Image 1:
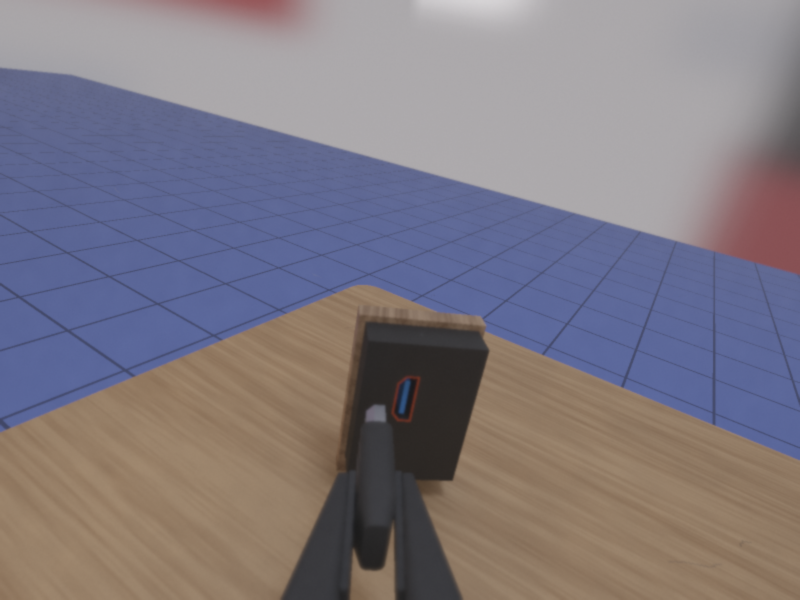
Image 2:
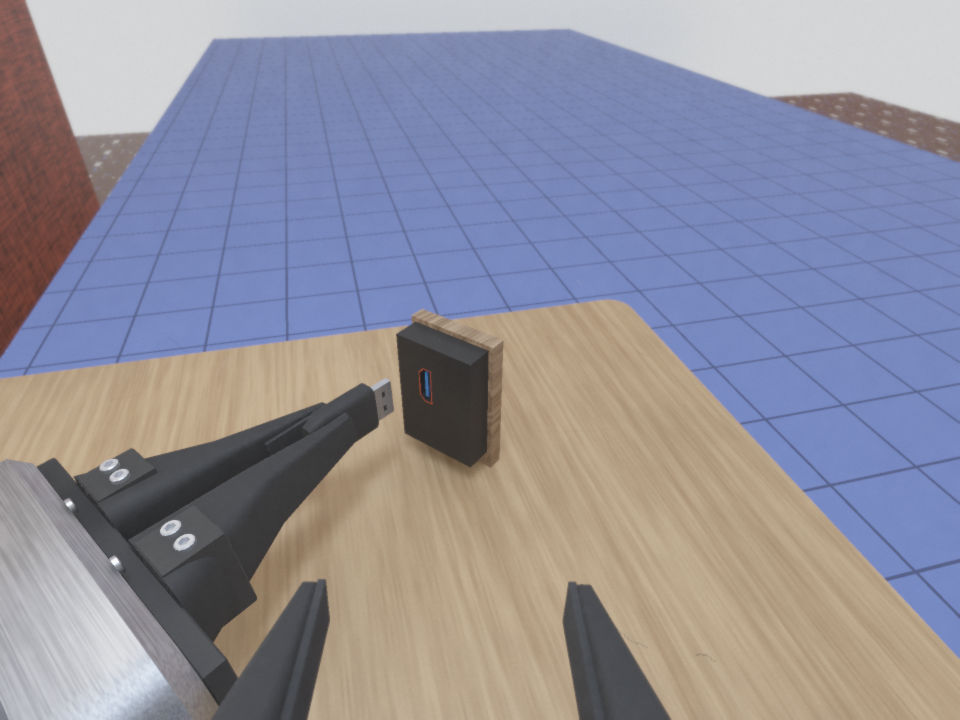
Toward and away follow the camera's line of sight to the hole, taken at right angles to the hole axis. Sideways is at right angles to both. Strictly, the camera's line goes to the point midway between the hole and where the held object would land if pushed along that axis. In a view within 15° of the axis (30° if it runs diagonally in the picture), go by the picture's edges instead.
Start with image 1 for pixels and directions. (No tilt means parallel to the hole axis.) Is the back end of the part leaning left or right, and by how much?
Left, 4°

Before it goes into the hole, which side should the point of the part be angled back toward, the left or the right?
It should be angled back toward the left.

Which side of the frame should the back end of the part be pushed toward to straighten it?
Right

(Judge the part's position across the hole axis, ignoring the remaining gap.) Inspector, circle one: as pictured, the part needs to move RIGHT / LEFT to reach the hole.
Right

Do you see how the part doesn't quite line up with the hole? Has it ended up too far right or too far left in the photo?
It's ended up too far left.

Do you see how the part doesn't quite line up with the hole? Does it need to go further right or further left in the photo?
It needs to go further right.
